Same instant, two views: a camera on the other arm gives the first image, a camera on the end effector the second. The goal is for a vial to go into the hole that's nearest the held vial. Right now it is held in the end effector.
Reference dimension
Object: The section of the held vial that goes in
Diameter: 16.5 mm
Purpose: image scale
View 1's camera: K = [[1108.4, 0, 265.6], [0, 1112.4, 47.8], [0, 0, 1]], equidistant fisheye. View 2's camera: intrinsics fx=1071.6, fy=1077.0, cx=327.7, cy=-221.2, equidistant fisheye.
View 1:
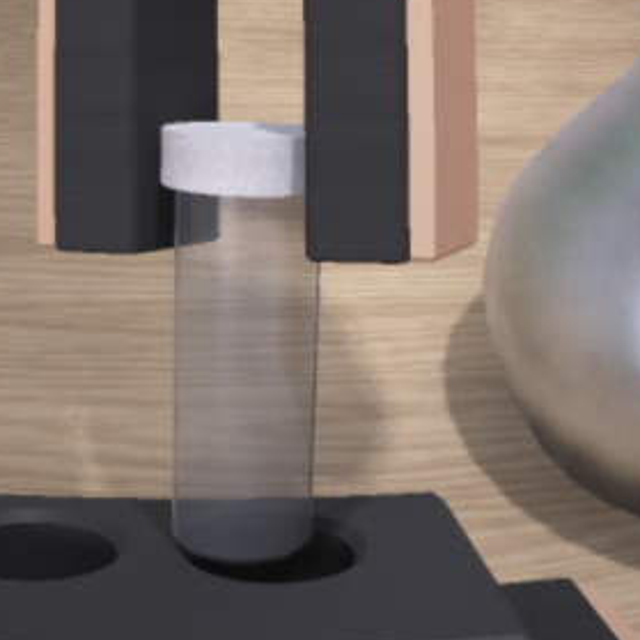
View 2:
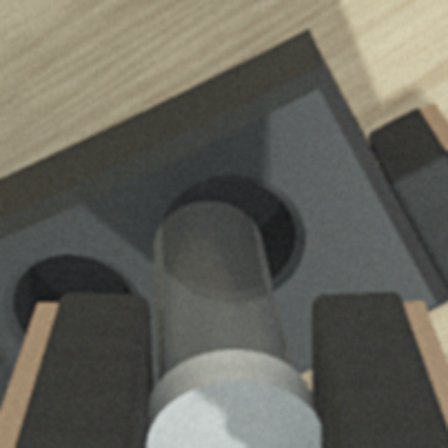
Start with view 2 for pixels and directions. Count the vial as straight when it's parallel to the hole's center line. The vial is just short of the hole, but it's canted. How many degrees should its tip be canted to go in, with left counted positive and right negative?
-2.0°
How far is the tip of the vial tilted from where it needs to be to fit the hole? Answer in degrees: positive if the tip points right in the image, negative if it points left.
-2.0°
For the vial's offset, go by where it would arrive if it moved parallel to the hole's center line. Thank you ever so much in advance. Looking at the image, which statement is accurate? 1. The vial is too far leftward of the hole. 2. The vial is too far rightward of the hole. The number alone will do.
1
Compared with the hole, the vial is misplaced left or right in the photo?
Left
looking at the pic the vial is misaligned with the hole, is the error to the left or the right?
to the left
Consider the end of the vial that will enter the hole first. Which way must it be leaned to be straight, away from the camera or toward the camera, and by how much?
Away from the camera, 2.5°
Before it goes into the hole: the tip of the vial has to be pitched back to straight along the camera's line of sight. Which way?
Away from the lens
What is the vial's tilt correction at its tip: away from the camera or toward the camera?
The tip needs 2.5° away from the camera.
